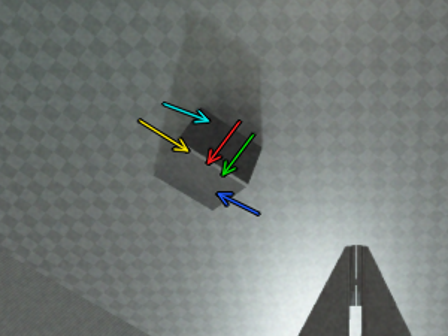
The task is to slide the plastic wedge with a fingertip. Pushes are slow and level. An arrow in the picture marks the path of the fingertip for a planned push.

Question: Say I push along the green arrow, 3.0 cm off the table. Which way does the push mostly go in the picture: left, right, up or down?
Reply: down

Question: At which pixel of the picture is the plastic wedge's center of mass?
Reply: [208, 163]

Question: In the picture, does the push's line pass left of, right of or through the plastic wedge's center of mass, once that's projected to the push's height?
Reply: Right of it

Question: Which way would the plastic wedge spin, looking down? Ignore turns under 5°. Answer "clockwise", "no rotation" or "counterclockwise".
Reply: clockwise
